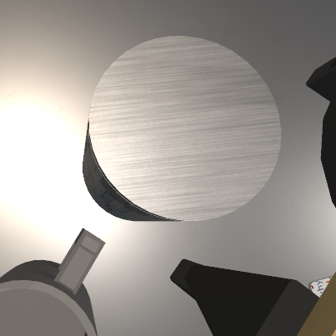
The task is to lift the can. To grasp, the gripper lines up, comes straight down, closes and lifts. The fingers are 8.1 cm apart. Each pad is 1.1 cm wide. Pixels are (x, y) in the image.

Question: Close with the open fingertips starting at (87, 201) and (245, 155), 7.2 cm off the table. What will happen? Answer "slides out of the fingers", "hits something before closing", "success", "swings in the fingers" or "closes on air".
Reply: success
